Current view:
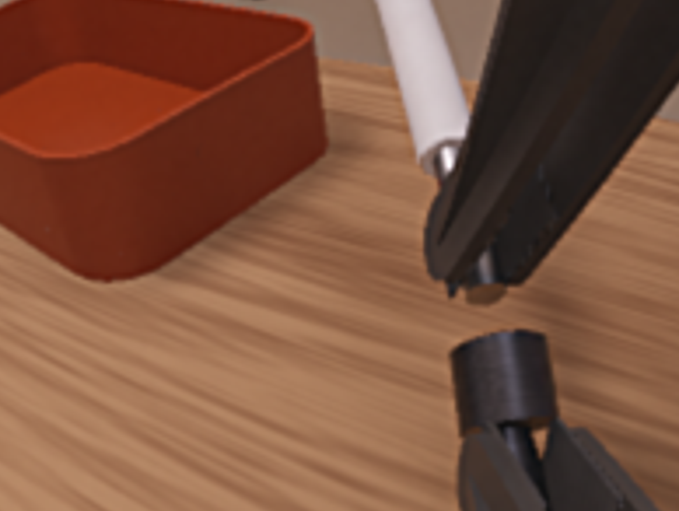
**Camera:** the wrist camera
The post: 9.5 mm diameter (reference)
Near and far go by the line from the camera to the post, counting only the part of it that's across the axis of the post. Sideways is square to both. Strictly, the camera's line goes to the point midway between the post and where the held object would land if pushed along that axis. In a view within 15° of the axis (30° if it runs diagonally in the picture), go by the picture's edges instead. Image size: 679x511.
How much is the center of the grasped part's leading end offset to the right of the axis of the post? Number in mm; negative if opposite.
0
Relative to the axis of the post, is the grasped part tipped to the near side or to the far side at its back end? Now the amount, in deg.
far side, 10 degrees
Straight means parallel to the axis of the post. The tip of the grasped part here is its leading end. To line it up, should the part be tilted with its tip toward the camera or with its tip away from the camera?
Tilt it 10° with its tip away from the camera.
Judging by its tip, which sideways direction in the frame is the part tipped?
Right
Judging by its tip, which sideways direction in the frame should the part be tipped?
Left
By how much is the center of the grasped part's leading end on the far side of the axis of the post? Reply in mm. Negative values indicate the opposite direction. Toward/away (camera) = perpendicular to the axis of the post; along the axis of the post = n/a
0
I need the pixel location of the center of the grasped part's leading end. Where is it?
(498, 346)
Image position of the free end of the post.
(486, 295)
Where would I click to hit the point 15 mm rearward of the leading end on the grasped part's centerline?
(508, 417)
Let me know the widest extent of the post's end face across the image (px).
44 px
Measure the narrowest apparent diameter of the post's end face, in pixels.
22 px
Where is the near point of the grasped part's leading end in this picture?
(494, 332)
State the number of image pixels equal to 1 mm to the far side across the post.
2.3
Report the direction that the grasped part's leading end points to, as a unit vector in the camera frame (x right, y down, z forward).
[-0.04, -0.91, 0.41]
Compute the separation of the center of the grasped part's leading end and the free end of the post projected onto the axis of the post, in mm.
13 mm
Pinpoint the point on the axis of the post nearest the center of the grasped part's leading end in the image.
(497, 346)
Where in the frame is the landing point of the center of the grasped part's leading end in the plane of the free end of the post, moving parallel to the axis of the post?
(486, 295)
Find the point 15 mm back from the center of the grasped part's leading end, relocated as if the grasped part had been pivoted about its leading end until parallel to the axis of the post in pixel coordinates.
(512, 412)
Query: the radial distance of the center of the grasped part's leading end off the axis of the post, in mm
0 mm
